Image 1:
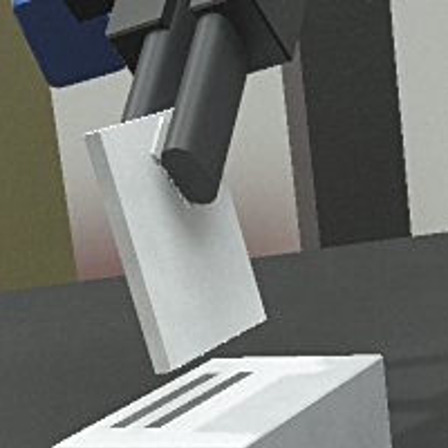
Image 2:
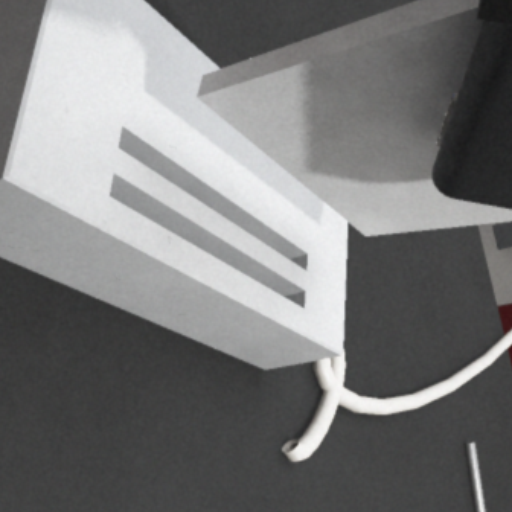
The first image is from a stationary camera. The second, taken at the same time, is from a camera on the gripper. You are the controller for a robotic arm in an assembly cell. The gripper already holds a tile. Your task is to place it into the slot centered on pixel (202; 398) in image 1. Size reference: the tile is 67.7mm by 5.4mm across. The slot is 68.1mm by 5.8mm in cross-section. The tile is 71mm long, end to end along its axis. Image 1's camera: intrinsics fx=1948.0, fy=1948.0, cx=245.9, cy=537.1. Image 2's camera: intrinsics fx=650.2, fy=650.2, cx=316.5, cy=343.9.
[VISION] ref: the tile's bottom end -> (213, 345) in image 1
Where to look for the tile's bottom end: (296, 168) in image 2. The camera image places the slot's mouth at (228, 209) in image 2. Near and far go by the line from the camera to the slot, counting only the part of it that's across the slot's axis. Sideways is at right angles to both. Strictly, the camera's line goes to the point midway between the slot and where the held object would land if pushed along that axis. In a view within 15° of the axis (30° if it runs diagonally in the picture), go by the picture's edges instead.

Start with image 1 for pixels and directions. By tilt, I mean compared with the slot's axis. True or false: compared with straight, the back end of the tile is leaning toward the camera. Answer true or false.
false
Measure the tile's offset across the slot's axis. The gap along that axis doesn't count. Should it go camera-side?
No.
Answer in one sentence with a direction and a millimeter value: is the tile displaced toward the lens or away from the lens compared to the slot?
It is displaced 8.1 mm toward the lens.
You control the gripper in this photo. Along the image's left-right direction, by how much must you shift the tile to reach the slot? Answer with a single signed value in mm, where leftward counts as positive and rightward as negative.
+5.6 mm
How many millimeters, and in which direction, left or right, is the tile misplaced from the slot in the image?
5.6 mm, right
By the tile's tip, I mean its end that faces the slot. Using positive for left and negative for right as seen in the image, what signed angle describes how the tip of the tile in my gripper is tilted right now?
-9°
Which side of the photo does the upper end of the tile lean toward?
The left.
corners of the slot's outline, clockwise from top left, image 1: (143, 427), (239, 372), (255, 371), (160, 427)
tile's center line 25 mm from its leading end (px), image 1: (190, 266)
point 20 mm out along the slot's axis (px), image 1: (194, 335)
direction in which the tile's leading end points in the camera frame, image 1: [0.28, 0.94, 0.21]
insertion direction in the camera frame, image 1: [0.12, 0.95, 0.29]
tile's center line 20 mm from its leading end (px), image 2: (363, 155)
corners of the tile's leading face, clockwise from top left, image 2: (201, 75), (368, 219), (365, 236), (195, 97)
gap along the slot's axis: 0.0175 m
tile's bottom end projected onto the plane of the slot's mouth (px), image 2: (243, 188)
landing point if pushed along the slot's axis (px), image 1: (220, 401)
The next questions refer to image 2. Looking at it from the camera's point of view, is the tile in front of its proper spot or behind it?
behind
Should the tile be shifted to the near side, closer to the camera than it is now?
Yes
